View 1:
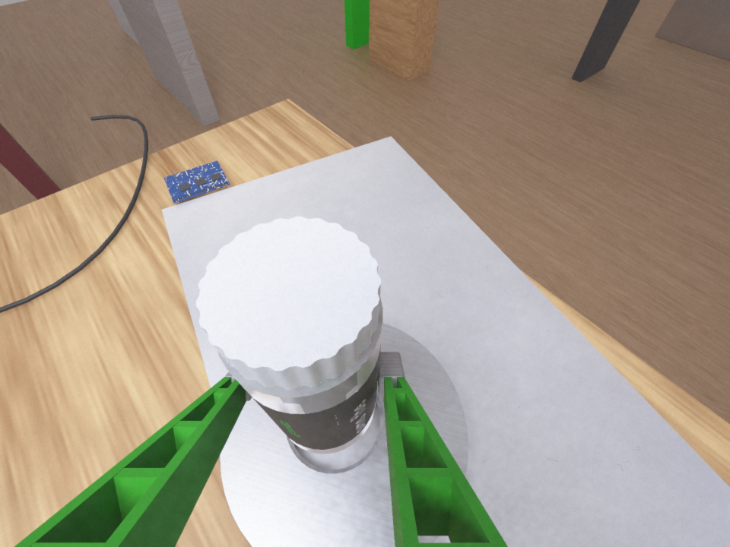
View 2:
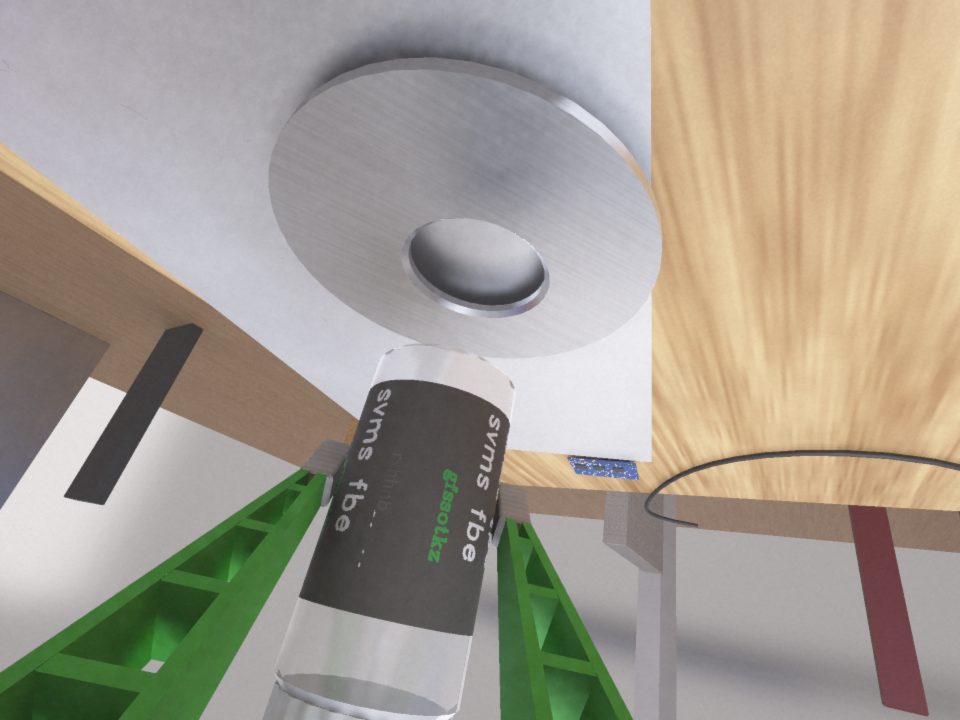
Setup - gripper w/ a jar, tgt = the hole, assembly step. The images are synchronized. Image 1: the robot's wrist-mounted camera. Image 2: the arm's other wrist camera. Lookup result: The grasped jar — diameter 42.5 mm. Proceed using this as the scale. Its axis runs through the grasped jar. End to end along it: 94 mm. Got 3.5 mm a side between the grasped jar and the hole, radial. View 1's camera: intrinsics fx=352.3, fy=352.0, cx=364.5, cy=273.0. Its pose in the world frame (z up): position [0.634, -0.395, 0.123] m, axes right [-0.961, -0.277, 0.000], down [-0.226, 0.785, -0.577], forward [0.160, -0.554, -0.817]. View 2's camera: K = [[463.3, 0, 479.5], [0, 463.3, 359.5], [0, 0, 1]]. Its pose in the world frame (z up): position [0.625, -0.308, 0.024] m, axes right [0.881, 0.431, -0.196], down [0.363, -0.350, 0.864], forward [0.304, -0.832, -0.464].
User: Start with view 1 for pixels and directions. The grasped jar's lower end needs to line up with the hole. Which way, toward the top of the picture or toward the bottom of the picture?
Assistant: up

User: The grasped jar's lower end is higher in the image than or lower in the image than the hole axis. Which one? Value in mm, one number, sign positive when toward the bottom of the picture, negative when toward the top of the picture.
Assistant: 2.9

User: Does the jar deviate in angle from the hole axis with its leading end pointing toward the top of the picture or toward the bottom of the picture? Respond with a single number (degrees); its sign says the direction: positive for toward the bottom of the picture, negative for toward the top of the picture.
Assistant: 0

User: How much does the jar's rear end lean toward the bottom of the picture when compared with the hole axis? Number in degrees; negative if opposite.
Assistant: 0
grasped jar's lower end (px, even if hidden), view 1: (327, 401)
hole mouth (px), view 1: (334, 417)
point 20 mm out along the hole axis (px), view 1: (331, 407)
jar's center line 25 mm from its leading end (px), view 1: (321, 382)
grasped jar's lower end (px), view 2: (448, 376)
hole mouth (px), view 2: (474, 274)
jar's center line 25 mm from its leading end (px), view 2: (428, 454)
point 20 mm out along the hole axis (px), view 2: (462, 321)
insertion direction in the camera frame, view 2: [0.20, -0.86, 0.46]
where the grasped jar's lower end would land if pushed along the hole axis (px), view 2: (476, 269)
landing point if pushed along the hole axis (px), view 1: (334, 423)
